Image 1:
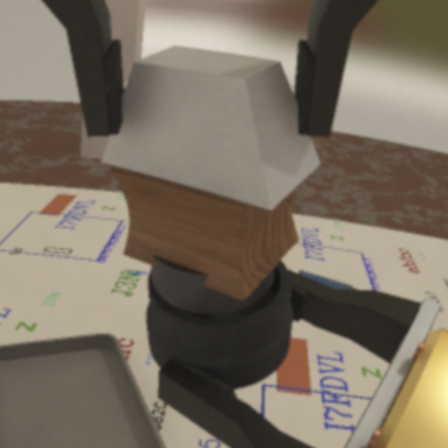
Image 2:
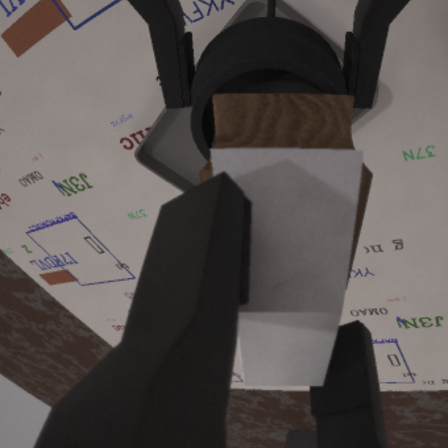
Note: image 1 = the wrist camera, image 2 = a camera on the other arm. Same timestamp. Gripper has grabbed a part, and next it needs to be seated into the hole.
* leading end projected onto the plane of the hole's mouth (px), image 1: [213, 283]
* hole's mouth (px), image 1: [219, 277]

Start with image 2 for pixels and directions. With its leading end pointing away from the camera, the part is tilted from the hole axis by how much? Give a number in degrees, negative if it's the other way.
-1
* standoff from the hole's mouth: 2.5 mm

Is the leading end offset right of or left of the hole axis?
right

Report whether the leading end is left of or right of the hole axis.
right
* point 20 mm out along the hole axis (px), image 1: [219, 214]
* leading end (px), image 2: [281, 133]
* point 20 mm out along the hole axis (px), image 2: [268, 181]
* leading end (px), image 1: [213, 276]
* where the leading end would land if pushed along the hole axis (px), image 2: [281, 128]
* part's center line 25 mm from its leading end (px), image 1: [210, 192]
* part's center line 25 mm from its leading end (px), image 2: [283, 208]

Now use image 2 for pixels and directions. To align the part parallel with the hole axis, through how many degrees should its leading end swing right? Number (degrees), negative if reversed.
0
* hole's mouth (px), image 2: [268, 127]

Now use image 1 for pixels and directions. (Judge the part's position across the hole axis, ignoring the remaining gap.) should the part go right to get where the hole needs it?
yes

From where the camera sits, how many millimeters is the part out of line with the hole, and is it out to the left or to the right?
1.7 mm, to the left
